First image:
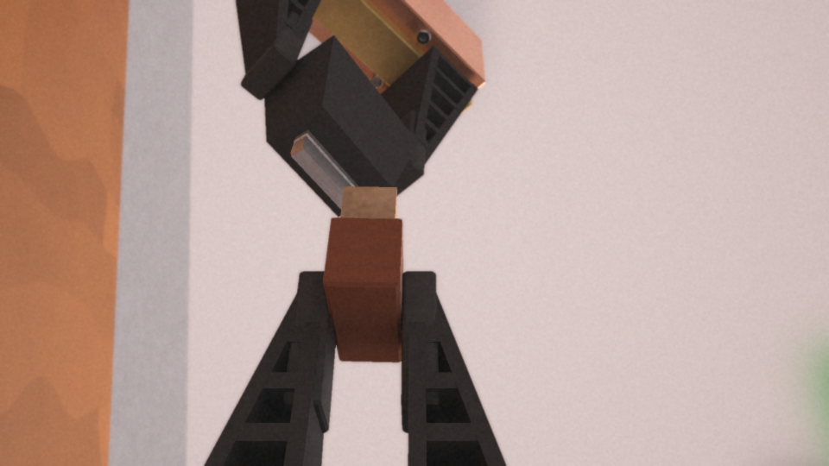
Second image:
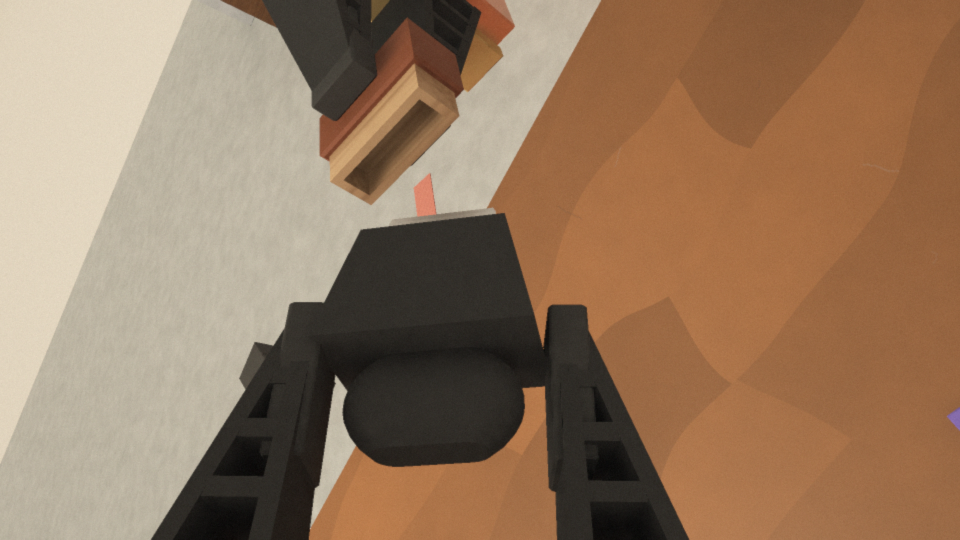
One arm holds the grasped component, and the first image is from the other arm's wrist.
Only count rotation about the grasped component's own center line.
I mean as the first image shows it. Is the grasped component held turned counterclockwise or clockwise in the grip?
clockwise
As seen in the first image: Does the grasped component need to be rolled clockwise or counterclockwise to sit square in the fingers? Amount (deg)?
11° counterclockwise
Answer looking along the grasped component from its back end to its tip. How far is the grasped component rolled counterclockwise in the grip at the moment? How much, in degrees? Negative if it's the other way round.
11
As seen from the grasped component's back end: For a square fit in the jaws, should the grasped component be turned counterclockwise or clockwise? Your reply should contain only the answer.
clockwise
